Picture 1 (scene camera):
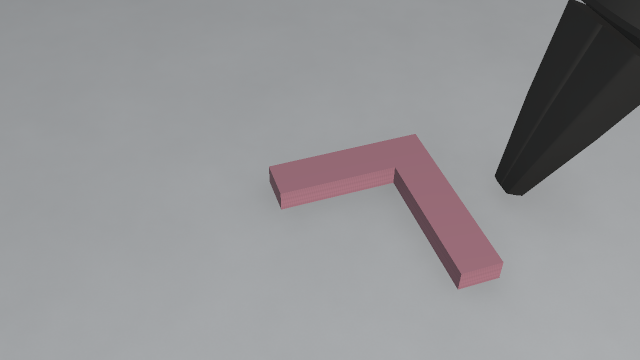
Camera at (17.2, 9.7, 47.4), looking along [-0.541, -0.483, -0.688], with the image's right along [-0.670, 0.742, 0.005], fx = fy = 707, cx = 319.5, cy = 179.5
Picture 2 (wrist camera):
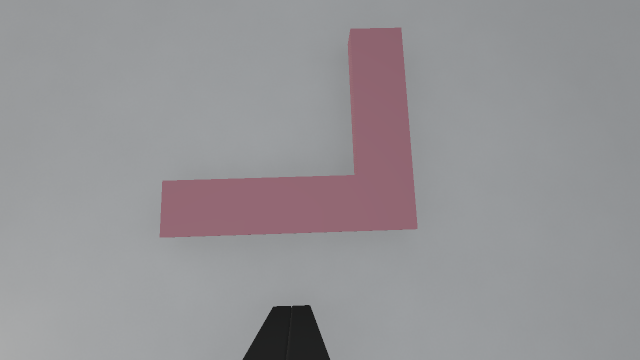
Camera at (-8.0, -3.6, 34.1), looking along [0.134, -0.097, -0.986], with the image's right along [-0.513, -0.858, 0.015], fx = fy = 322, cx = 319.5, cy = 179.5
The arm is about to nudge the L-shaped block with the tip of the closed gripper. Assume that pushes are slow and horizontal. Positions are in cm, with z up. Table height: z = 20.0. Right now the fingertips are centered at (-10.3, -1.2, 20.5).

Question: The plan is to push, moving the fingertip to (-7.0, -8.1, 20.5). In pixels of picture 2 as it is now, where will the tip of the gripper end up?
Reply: (391, 159)

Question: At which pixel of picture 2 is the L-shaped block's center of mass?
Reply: (325, 164)

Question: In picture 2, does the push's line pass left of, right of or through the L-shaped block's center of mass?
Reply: Right of it

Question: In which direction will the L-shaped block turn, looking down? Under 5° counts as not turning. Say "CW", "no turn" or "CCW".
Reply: CCW

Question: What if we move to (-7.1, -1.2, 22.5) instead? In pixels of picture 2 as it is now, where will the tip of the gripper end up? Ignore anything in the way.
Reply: (241, 245)

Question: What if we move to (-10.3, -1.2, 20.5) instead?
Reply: (291, 314)
